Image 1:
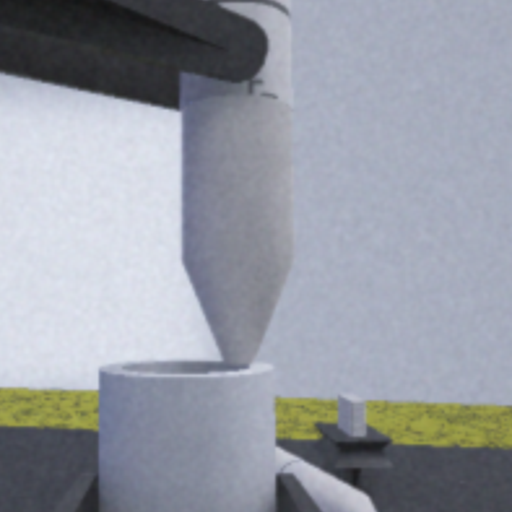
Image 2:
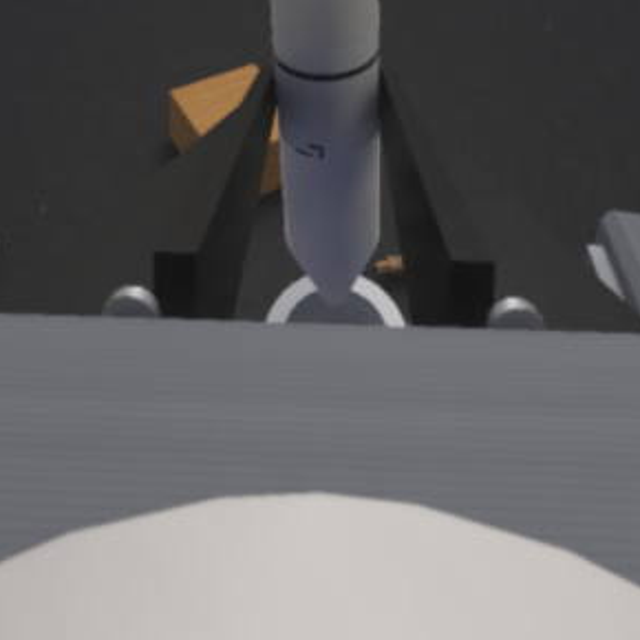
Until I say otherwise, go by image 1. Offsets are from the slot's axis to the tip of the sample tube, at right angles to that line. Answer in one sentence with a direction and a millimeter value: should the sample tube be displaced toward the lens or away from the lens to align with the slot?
It should be displaced 2 mm toward the lens.
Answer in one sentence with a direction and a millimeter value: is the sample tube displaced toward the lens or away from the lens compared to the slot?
It is displaced 2 mm away from the lens.
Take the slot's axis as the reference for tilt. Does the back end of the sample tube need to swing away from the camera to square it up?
No
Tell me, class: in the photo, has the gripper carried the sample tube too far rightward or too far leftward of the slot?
It has carried it too far rightward.
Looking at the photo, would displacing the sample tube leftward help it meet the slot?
Yes
